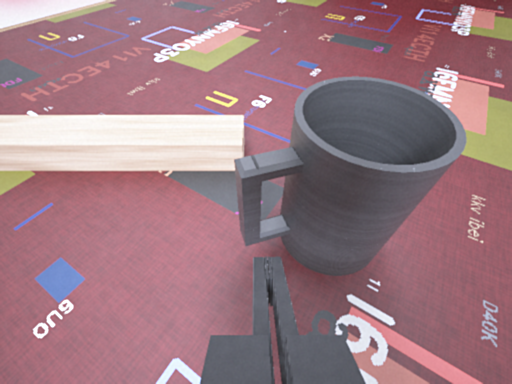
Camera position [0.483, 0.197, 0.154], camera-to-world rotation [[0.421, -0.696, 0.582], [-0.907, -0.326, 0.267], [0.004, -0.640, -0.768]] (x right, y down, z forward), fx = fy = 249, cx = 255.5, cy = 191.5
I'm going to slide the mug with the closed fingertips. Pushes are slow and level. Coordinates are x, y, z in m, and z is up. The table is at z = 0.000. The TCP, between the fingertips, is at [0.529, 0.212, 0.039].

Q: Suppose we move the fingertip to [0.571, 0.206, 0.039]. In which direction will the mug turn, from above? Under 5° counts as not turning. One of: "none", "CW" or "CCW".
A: CW

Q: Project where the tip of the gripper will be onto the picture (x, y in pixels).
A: [305, 207]

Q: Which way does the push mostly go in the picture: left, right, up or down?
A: up
